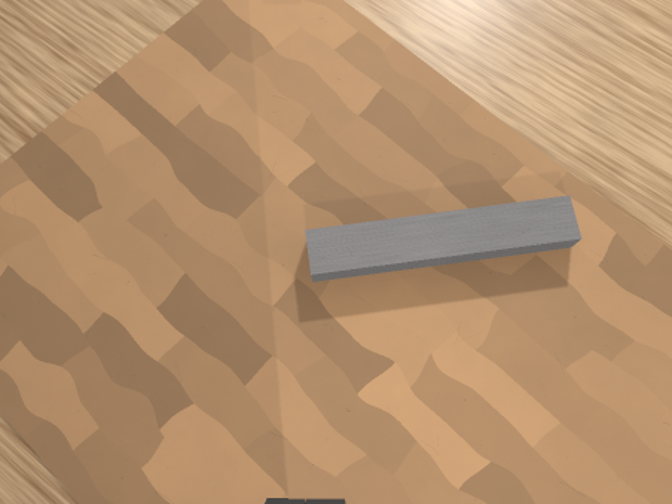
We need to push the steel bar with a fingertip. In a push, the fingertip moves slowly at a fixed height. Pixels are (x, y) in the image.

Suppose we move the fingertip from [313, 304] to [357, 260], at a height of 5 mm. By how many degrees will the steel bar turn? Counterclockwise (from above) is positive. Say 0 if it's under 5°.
-9
